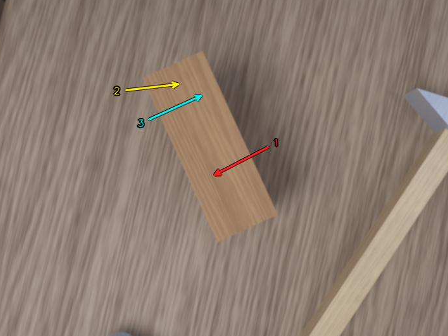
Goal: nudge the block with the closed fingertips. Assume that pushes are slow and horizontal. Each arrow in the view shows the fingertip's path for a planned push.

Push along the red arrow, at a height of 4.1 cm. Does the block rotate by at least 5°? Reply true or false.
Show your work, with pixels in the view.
The push goes from (268, 147) to (214, 174).
In the view, it goes mostly left.
The center of mass is at (213, 151).
The push's line passes below the center of mass.
Pushing left, below the center of mass, turns it clockwise.
Answer: true
